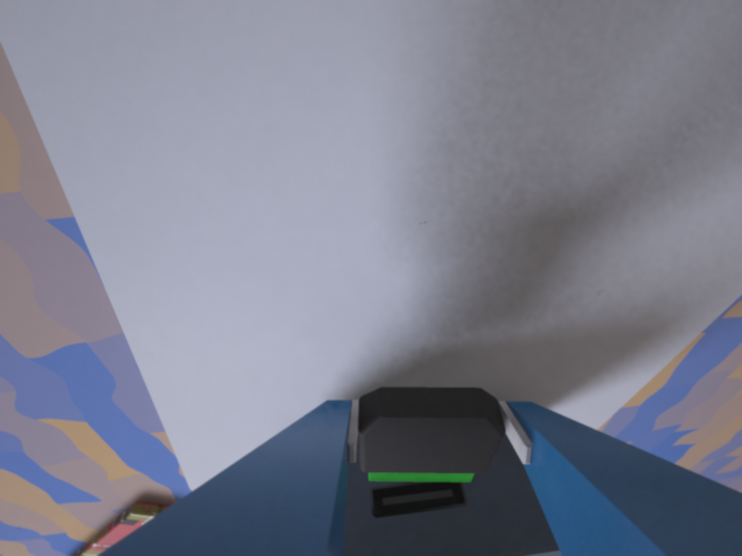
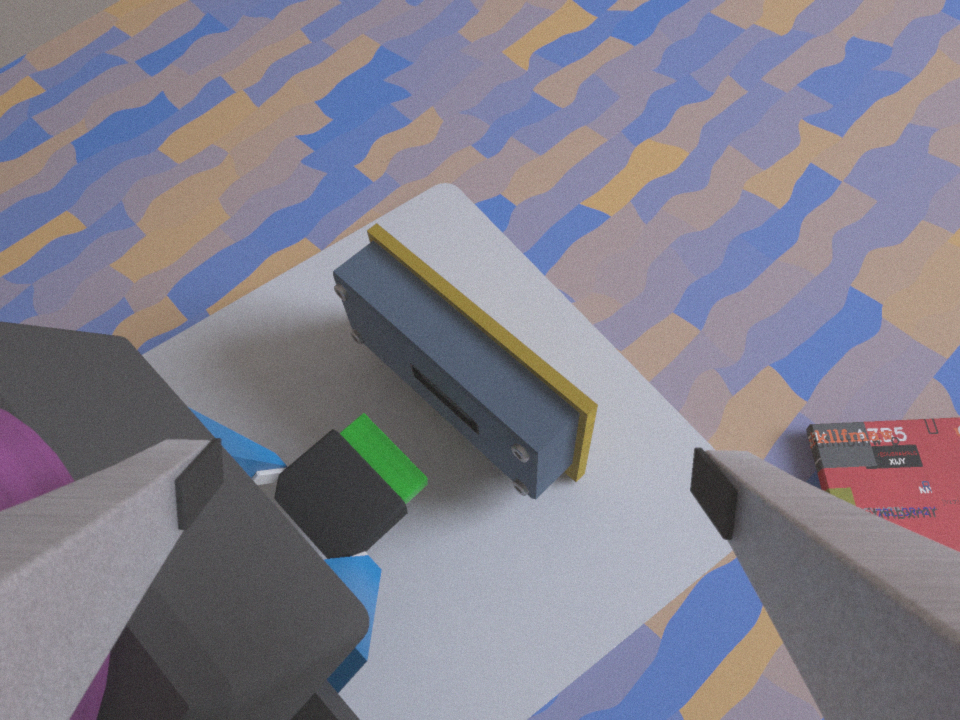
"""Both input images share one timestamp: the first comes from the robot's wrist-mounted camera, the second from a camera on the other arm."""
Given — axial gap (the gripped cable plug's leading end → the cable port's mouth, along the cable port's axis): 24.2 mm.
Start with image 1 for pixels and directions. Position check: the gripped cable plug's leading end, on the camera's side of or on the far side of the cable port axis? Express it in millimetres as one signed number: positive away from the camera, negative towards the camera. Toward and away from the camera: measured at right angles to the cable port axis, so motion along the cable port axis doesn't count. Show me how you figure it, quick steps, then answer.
Image 1: leading end at x=418, y=469, cable port at x=418, y=496
Image 2: leading end at x=395, y=448, cable port at x=444, y=398
Let g be the gap along the axis, d the offset away from image 1's camera, and s the offset to the right in image 1
s ≈ -1.6 mm
In image 1 it looks 7.4 mm out along the axis: 0.33 g + 0.94 d + 0.01 s = 7.4
In image 2 it looks 23.2 mm out along the axis: 0.97 g + 0.26 d = 23.2
Solving: g = 24.1 mm, d = -0.6 mm
=> -0.6
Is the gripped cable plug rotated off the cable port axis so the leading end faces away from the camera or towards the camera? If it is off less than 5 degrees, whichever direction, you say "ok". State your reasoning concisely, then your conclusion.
If it were straight, the gripped cable plug would be seen about 23° from end-on
It's seen about 23° from end-on
Its tail end leans 23 - 23 = 0°
=> ok
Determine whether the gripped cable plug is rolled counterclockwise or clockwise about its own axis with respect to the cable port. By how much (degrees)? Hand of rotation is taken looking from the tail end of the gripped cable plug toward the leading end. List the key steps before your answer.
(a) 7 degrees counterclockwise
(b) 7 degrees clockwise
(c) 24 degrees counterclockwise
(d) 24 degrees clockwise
Across its leading end, its midline runs from x=368, y=468 to x=469, y=469
Matched to the cable port, that would run from x=369, y=475 to x=467, y=463
So it's rolled about 7° clockwise
=> b
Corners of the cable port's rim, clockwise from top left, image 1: x=372, y=489, x=458, y=478, x=465, y=503, x=374, y=515
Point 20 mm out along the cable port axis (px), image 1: x=423, y=473
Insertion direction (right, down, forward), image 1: [0.00, 0.75, 0.66]
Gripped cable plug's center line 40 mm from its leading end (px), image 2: x=302, y=530
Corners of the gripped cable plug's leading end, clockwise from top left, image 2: x=363, y=412, x=427, y=477, x=428, y=484, x=365, y=420
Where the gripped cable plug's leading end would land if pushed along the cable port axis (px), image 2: x=447, y=402
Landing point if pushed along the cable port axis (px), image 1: x=413, y=496
